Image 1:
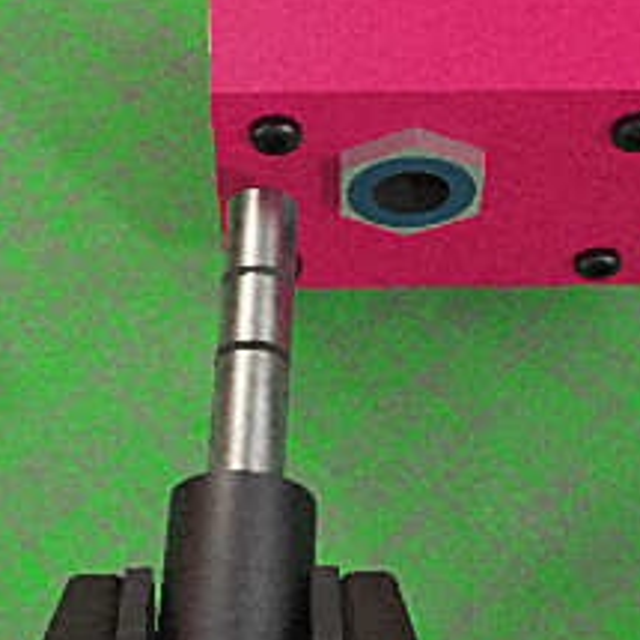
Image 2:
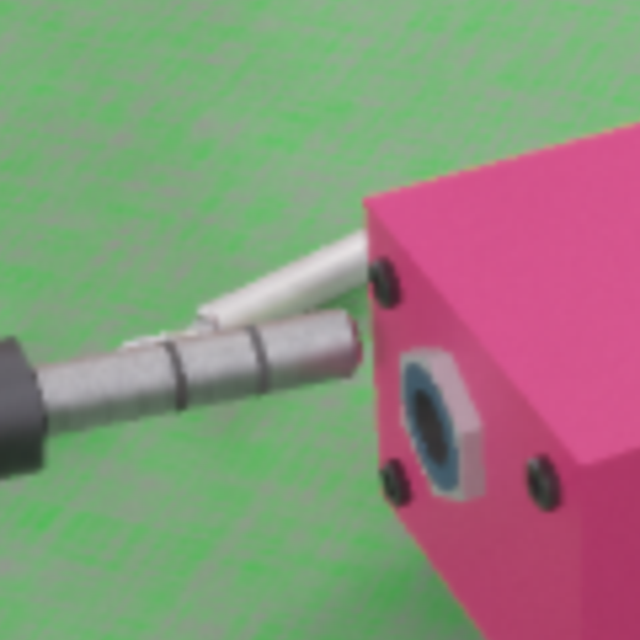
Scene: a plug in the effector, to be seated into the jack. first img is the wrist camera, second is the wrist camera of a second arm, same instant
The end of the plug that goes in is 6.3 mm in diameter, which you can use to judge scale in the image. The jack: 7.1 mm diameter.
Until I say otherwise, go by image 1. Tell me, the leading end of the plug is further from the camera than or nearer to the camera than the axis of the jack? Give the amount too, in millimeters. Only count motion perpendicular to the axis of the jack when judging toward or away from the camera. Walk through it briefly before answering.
Image 1: leading end at (263, 201), jack at (411, 193)
Image 2: leading end at (353, 341), jack at (430, 427)
Let g be the gap along the axis, d the offset away from image 1's camera, and s the offset to the right in image 1
s ≈ -13.3 mm
In image 1 it looks 0.0 mm out along the axis: 0.84 g + 0.54 d + 0.03 s = 0.0
In image 2 it looks -9.4 mm across the axis (down is positive): 0.79 d + 0.62 s = -9.4
Solving: g = 1.4 mm, d = -1.5 mm
So: Nearer, 1.5 mm

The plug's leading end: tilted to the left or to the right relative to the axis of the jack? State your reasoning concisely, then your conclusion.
Leading end at (263, 201)
30 mm back along its center line: (243, 504)
If it were straight, that would be at (262, 515)
The difference has a component of 18.0 px to the left
At about 12.4 px/mm, that's 18.0 / 12.4 = 1.5 mm
Its rear end leans asin(1.5 / 30) = 3° that way, so its leading end points to the right
So: Right

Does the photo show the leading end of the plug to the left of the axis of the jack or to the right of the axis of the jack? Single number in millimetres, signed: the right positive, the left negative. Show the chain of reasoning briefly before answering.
Leading end at (263, 201), jack at (411, 193)
Gap along the axis ≈ 1.4 mm
Pushed straight in, it lands at (263, 187)
Its miss has a component of 147.5 px to the left
Scale that way ≈ 11.1 px/mm
Offset = 147.5 / 11.1 = 13.3 mm
So: -13.3

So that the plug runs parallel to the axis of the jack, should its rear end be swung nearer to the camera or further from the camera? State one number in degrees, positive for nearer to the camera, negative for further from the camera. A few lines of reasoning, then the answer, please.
If it were straight, the plug would be seen about 57° from end-on
It's seen about 53° from end-on
Its rear end leans 57 - 53 = 4° nearer to the camera, so its leading end points further from the camera
So: -4
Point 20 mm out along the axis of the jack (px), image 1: (420, 392)
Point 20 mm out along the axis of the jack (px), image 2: (215, 493)
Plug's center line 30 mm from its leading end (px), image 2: (26, 404)
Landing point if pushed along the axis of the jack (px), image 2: (368, 336)

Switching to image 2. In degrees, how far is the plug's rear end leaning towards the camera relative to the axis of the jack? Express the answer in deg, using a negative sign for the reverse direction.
0
